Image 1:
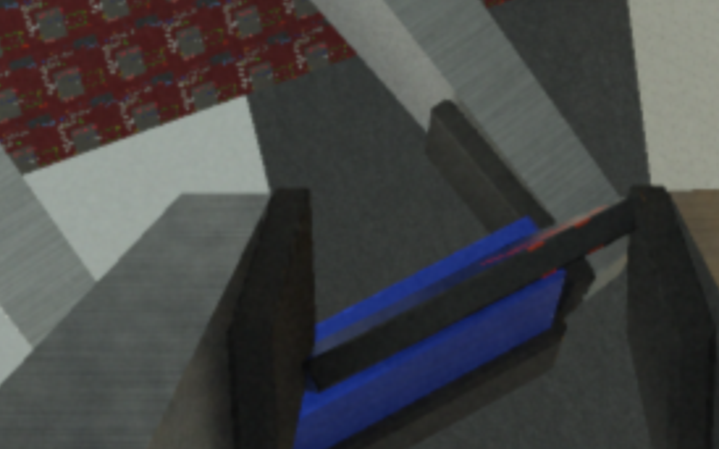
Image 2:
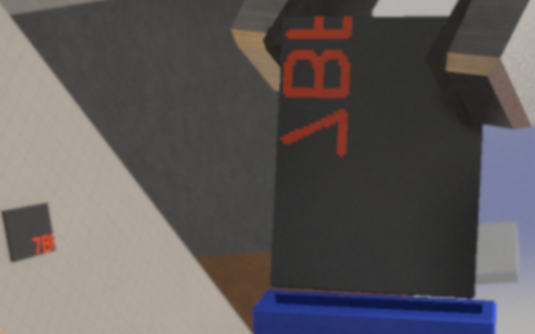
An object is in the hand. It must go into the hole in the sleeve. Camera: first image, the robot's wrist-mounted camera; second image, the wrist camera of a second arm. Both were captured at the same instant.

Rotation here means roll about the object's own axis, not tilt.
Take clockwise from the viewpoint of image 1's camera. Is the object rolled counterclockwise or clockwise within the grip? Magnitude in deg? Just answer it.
26.5° counterclockwise
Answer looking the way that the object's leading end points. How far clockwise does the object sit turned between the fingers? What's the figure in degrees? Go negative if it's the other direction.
-26.5
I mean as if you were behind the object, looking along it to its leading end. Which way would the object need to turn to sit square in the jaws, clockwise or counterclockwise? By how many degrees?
26.5° clockwise
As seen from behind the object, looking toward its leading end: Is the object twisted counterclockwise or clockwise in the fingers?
counterclockwise
